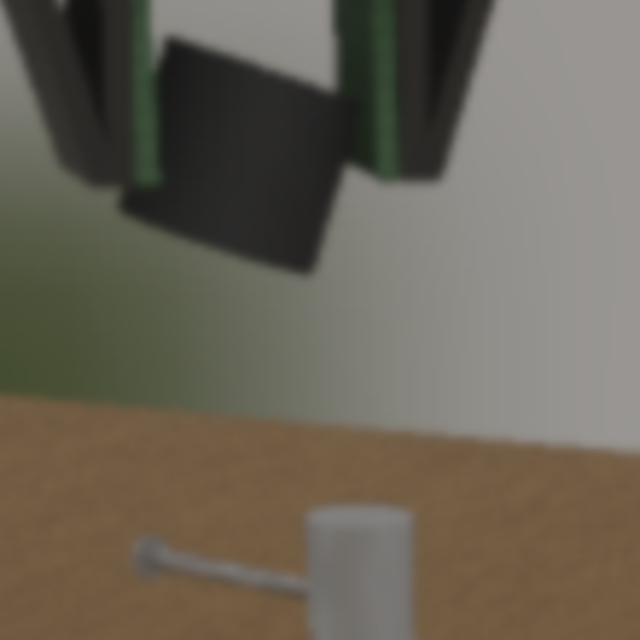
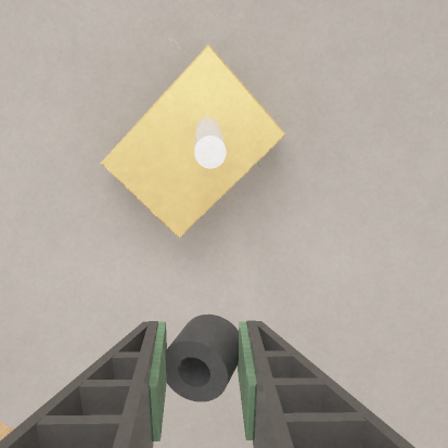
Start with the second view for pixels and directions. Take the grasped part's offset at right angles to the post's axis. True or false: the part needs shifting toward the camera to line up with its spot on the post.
True
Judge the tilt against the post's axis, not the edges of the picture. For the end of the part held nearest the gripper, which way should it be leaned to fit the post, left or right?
right
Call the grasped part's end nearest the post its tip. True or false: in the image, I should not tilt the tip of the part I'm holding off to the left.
False
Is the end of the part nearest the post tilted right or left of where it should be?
right
